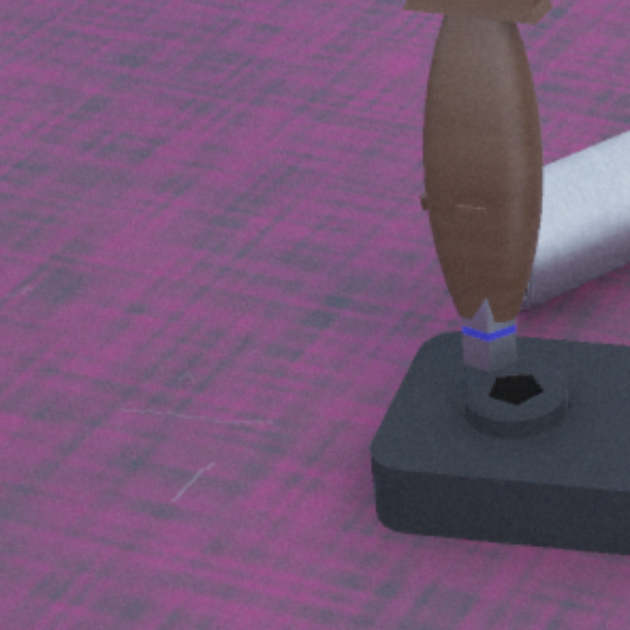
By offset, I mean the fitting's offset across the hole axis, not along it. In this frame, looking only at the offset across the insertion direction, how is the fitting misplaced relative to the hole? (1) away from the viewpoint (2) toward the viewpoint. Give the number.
2
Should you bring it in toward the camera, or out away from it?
Out away from it
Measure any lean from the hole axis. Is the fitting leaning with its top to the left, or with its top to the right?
Top to the right
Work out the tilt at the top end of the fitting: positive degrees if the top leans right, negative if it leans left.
+2°
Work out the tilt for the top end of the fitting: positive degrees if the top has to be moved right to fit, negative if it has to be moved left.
-2°
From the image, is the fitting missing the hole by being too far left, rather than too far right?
Yes
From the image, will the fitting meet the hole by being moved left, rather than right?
No
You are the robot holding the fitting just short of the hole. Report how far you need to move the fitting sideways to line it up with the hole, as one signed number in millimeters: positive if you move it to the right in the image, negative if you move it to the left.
+2 mm
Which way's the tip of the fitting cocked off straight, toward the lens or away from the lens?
Toward
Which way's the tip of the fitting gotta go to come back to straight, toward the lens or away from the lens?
Away
